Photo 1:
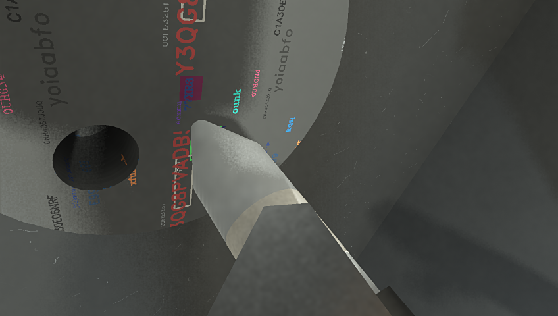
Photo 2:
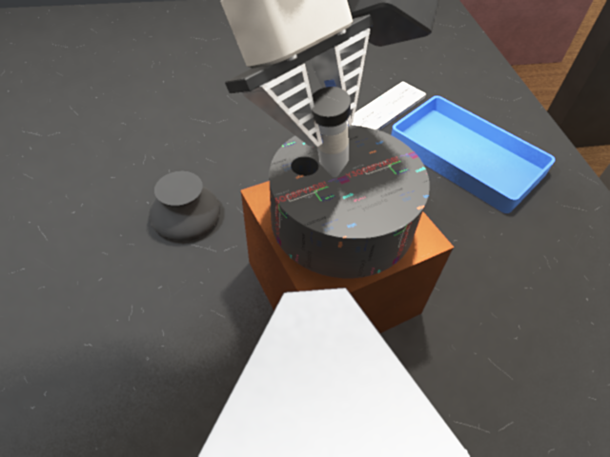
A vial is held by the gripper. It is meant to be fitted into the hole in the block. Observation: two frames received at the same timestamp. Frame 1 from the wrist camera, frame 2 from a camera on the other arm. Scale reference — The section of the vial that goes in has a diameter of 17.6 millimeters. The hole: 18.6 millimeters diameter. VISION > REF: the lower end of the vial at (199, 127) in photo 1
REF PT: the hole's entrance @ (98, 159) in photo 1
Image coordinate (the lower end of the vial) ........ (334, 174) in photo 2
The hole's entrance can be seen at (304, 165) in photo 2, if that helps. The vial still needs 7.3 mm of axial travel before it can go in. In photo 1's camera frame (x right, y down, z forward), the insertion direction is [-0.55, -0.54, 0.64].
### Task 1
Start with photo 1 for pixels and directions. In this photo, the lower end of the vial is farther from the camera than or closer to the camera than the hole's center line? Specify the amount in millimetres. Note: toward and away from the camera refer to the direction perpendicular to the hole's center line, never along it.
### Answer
Closer, 0.4 mm
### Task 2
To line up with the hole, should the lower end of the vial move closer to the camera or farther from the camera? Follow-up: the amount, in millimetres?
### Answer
Farther, 0.4 mm
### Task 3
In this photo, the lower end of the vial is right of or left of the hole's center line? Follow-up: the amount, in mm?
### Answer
Right, 23.9 mm
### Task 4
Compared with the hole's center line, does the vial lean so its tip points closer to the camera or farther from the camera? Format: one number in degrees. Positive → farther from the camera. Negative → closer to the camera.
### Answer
-11
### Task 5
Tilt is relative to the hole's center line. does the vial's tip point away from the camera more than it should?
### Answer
no
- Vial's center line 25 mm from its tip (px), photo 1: (251, 200)
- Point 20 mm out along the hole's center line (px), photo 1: (118, 212)
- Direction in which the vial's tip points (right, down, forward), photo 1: [-0.56, -0.66, 0.50]
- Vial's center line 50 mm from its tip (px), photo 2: (330, 117)
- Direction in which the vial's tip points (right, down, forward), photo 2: [0.10, 0.51, 0.86]
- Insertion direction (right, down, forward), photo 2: [-0.03, 0.62, 0.78]
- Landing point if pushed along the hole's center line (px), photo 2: (334, 182)
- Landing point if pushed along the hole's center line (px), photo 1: (188, 113)
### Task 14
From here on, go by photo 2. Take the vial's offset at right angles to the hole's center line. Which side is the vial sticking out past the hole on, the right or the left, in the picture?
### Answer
right
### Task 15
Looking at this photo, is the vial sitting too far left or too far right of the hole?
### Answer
It's sitting too far right.
